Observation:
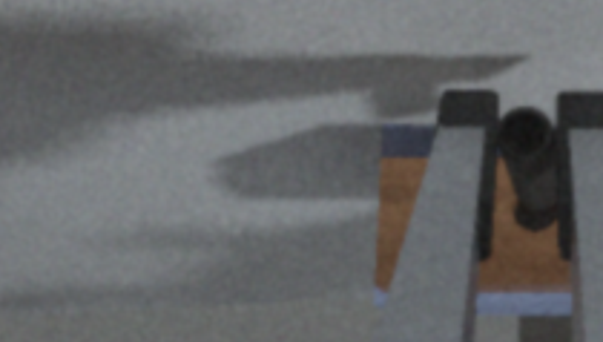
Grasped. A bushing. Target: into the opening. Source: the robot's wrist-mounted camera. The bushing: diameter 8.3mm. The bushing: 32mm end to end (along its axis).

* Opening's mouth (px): x=535, y=208
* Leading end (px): x=538, y=185
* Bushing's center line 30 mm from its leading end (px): x=525, y=135
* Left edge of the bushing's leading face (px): x=513, y=185
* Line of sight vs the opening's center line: 9°
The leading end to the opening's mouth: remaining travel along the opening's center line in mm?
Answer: Hard to tell when looking along the axis: probably 16 to 40 mm. A side view would settle it.
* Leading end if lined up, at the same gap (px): x=536, y=185
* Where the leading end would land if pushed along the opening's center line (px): x=536, y=208
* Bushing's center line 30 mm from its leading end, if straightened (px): x=540, y=149
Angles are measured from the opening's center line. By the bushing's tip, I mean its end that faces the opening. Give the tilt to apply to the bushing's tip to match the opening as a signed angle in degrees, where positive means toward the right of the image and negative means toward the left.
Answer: -4°
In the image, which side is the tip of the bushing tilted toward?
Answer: Right
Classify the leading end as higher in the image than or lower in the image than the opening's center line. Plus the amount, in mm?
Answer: 0 mm
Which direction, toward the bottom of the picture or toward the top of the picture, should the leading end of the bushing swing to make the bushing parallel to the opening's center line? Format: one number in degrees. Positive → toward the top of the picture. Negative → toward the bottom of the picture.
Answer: 4
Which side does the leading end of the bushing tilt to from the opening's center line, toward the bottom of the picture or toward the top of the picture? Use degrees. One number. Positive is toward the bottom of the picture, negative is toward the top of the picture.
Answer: 4
